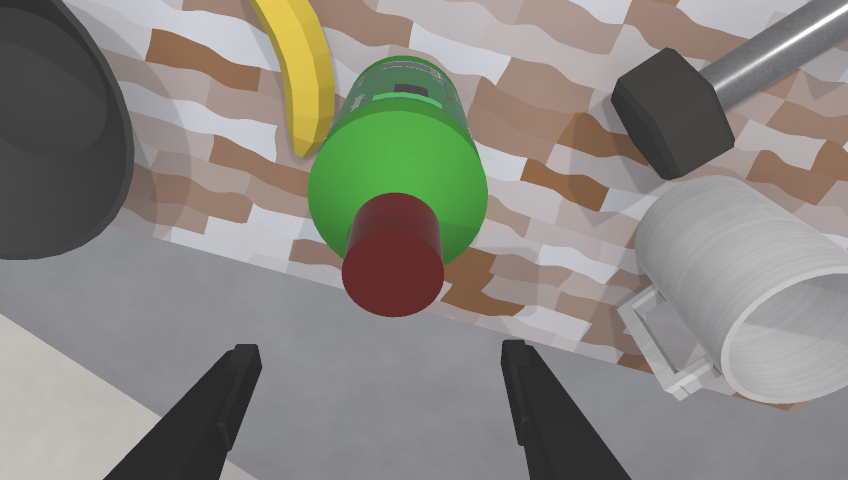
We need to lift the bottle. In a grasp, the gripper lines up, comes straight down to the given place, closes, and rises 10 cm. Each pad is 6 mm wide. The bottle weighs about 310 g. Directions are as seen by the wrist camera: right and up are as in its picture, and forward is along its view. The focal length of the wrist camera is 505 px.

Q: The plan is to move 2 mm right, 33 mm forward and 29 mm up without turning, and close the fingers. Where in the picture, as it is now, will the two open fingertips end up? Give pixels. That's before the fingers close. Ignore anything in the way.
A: (299, 244) and (491, 241)

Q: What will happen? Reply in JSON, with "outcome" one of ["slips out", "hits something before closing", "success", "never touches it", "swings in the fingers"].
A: {"outcome": "success"}

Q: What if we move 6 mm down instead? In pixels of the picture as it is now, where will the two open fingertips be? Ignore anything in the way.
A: (260, 378) and (501, 374)

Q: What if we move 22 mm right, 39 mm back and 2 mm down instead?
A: (310, 413) and (651, 407)

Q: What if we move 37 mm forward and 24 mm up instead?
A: (295, 258) and (483, 255)

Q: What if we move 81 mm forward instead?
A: (322, 311) and (472, 309)

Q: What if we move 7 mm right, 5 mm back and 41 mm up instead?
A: (282, 195) and (532, 192)

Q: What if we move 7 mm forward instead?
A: (269, 349) and (497, 346)

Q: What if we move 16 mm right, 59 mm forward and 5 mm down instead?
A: (353, 333) and (518, 330)

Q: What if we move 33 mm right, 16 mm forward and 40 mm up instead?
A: (390, 207) and (604, 204)
